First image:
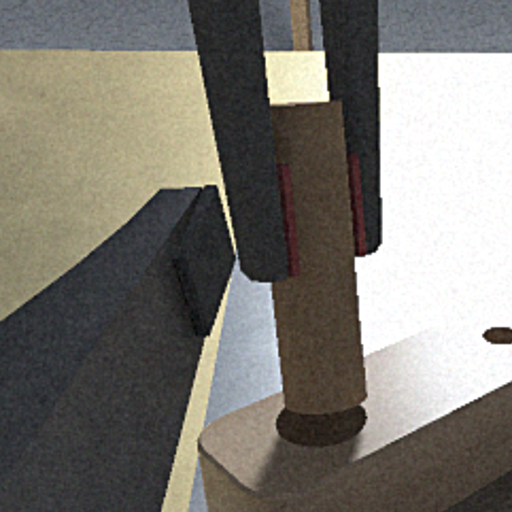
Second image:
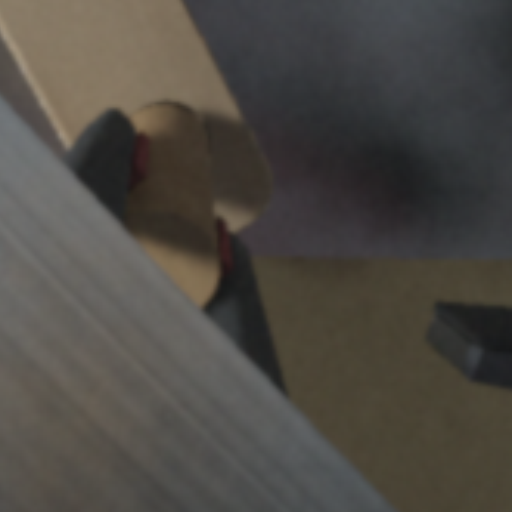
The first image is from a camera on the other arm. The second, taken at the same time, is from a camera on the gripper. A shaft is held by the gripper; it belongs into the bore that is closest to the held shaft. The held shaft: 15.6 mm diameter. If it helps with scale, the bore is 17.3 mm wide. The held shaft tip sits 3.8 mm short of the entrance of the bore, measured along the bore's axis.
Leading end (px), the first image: [326, 399]
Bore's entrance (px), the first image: [321, 419]
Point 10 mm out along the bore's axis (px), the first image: [318, 376]
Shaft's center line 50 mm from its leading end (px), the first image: [299, 135]
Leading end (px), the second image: [163, 148]
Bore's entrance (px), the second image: [164, 148]
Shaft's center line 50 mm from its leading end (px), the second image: [158, 252]
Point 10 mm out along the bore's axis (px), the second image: [179, 164]
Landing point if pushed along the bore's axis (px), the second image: [158, 142]
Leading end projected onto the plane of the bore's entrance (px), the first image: [327, 415]

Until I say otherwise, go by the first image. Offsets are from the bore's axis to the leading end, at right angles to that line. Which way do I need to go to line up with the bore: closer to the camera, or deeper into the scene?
Closer to the camera.

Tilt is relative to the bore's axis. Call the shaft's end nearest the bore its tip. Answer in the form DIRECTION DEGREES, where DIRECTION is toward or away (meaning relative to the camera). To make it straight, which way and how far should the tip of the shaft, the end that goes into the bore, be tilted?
away 15
